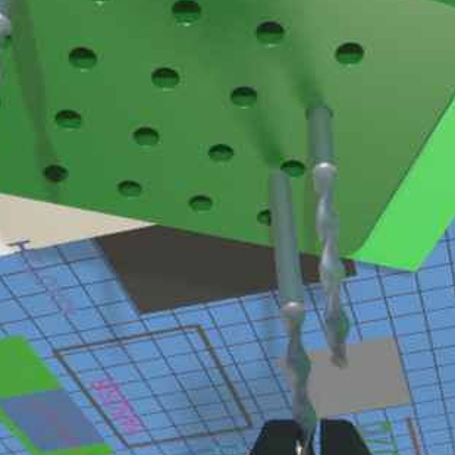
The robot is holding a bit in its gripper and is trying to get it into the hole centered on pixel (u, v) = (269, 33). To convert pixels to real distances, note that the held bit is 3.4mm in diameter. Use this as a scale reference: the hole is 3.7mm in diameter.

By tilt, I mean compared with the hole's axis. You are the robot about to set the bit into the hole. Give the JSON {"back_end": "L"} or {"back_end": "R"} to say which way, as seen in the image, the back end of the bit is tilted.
{"back_end": "R"}
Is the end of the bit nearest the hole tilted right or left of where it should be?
left
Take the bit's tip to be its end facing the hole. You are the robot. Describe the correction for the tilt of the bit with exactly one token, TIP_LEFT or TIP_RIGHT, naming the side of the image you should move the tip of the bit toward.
TIP_RIGHT
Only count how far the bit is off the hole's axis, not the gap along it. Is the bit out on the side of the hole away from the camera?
Yes
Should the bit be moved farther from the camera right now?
No
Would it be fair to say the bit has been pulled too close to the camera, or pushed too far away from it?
pushed
